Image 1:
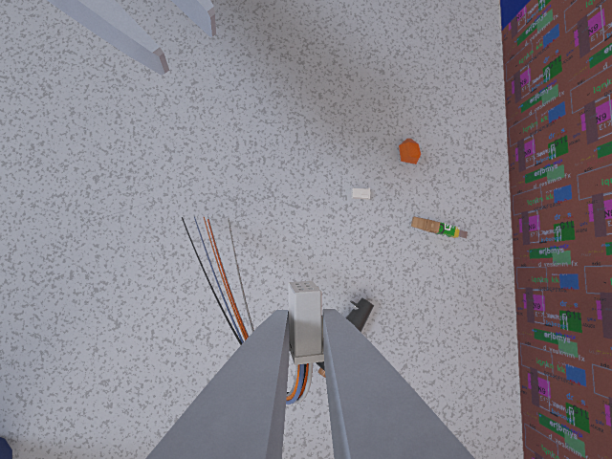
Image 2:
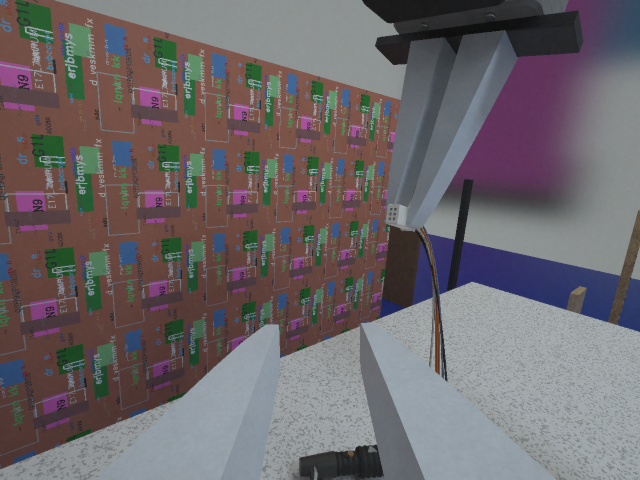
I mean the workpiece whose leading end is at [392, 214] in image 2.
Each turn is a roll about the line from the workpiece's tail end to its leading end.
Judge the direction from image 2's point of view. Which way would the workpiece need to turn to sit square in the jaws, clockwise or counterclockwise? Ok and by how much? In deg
12° clockwise

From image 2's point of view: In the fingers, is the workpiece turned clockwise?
no

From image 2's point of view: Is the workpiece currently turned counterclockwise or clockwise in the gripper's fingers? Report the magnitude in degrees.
12° counterclockwise

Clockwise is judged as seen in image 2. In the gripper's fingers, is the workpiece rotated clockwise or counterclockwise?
counterclockwise
